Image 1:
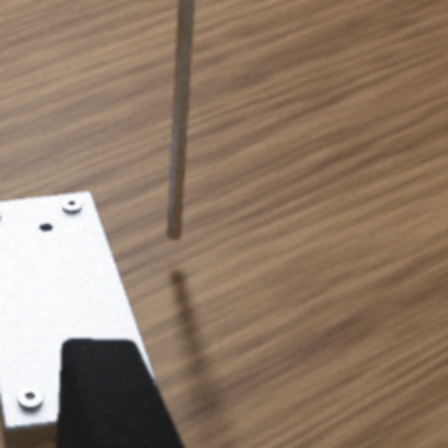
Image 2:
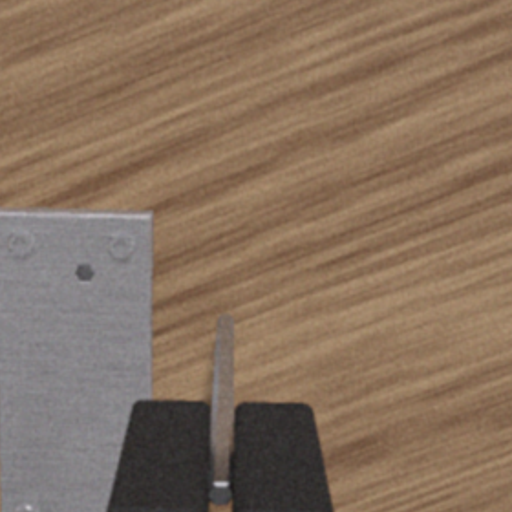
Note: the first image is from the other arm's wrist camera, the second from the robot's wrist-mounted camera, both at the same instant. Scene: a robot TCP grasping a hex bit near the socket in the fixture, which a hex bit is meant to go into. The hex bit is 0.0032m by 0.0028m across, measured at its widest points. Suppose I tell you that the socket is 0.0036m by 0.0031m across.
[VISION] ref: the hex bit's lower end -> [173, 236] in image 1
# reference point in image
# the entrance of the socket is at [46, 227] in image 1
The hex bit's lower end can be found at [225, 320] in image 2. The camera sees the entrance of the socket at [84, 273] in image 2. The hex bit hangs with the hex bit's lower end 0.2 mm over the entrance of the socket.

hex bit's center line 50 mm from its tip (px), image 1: [185, 28]
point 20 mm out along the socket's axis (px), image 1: [44, 153]
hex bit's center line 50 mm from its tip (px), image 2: [222, 418]
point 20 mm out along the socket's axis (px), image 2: [67, 304]
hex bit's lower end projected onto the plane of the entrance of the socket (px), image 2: [225, 320]
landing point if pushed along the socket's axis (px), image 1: [173, 237]
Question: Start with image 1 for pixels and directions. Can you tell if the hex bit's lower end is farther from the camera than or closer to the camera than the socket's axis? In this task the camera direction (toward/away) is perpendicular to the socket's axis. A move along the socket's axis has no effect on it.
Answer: closer
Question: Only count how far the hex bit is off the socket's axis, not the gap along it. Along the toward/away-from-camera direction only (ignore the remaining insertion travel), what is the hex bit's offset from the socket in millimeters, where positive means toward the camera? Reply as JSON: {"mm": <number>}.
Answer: {"mm": 2.0}
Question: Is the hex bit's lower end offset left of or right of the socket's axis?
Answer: right
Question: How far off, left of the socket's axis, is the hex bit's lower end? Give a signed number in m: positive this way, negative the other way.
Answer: -0.0277
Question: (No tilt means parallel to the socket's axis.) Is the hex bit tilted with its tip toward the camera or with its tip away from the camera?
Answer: It's tilted 2° with its tip toward the camera.
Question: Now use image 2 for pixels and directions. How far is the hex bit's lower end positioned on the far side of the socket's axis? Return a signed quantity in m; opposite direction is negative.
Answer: 0.0021
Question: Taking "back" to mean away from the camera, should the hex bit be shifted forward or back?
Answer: forward
